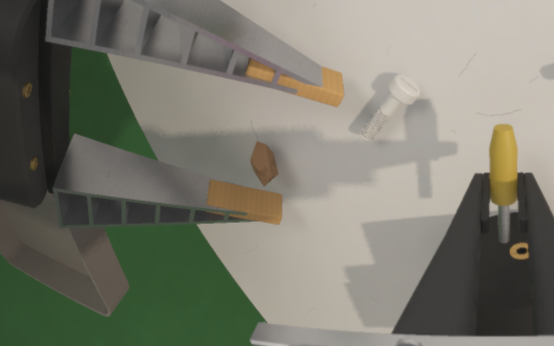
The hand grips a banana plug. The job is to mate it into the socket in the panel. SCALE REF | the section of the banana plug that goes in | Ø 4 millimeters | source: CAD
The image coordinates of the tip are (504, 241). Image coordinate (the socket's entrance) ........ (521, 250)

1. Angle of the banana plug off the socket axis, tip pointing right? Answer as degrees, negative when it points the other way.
-5.2
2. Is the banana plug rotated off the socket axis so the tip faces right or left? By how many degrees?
Left, 5.2°
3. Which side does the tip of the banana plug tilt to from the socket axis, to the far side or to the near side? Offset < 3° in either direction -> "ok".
ok
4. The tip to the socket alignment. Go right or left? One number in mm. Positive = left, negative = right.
-6.2
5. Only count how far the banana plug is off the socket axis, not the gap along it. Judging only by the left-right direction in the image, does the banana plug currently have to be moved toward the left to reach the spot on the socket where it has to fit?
No
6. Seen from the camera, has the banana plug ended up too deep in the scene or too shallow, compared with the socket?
Too shallow
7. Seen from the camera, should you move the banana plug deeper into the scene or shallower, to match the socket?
Deeper
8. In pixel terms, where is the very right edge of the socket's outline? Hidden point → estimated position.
(527, 250)
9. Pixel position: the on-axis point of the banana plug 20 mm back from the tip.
(503, 193)
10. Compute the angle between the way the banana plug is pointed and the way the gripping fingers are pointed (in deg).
90.0°
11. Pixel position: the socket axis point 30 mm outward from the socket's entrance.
(515, 185)
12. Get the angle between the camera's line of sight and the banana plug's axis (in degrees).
51.9°
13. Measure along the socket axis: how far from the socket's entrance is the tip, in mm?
10.7 mm
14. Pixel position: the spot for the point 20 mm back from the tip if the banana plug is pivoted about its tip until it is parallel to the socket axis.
(498, 195)
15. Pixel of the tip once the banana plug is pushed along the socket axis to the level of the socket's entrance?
(506, 262)
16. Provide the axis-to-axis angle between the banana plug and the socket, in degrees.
5.7°
